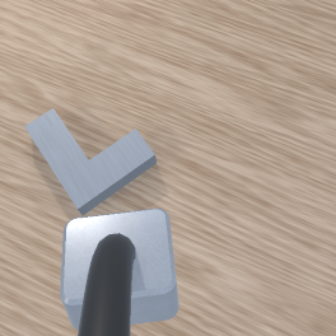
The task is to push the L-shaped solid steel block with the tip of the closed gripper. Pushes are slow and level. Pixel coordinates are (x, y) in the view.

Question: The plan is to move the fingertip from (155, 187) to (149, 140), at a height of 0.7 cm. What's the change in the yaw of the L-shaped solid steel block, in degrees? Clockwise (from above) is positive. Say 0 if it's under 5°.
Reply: -27
